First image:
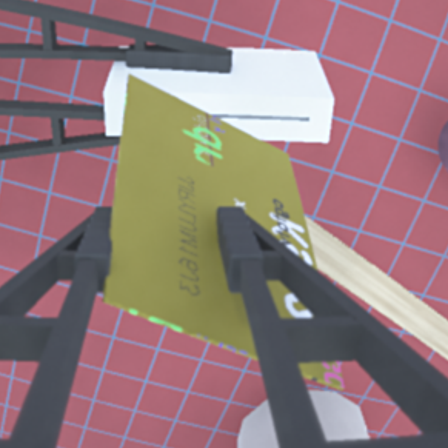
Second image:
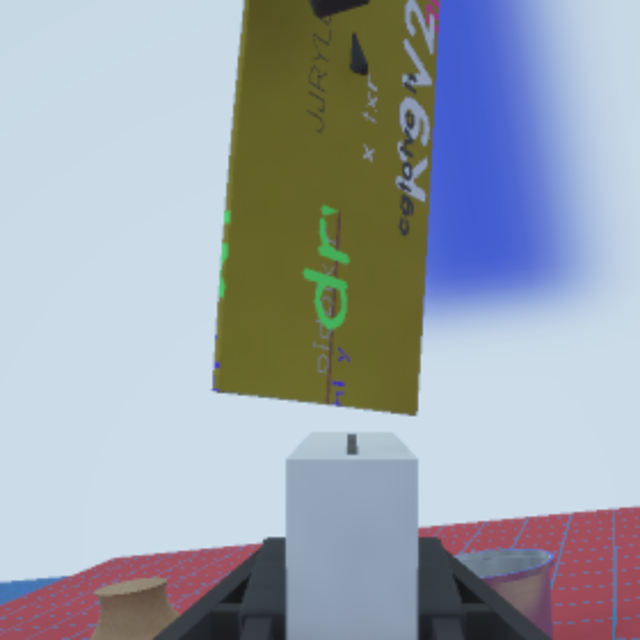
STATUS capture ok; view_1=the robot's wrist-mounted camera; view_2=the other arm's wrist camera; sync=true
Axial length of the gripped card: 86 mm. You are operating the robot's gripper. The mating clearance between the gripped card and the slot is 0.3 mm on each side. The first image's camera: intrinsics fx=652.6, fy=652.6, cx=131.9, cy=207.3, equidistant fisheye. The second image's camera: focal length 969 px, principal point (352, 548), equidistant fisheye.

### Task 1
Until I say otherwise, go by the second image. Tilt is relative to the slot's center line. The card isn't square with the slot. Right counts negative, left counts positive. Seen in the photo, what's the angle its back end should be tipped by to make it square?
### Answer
4°
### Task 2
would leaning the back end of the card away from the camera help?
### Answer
no
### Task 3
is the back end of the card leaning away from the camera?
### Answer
yes
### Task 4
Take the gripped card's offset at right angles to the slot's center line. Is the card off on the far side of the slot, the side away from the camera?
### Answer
No
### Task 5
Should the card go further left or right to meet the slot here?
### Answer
right
